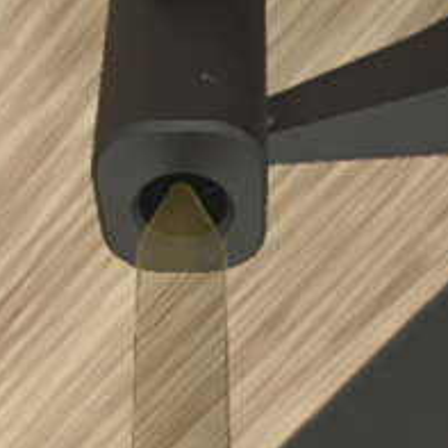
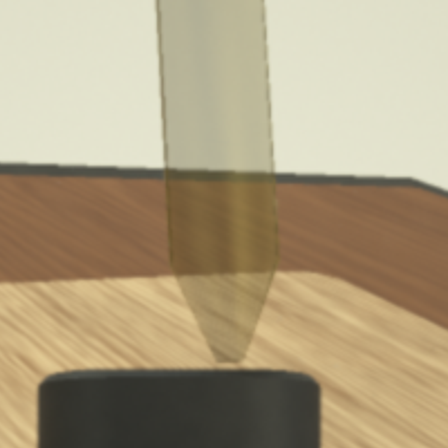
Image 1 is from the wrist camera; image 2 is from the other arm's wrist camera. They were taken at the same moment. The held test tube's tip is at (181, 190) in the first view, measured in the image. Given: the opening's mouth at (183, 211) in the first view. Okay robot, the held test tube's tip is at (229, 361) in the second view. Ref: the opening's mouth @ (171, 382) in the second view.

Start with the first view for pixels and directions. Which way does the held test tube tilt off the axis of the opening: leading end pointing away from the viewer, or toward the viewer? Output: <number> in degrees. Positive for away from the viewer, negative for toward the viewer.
-2.8
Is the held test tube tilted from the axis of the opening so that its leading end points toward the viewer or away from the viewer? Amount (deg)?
2.8° toward
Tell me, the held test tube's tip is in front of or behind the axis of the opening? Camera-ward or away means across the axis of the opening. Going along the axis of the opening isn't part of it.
in front
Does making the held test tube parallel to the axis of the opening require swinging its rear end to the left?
yes
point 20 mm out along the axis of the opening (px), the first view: (176, 346)
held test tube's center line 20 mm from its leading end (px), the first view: (181, 335)
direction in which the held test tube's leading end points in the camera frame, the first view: [0.00, -0.88, 0.47]
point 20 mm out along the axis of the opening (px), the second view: (171, 159)
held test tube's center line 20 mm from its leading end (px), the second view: (217, 137)
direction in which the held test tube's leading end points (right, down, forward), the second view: [0.05, 1.00, -0.05]
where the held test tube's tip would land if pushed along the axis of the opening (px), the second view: (230, 381)
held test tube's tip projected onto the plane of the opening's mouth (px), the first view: (181, 179)
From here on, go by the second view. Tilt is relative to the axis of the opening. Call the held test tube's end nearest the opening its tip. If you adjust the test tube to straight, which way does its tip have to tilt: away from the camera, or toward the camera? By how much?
Toward the camera, 1.8 degrees
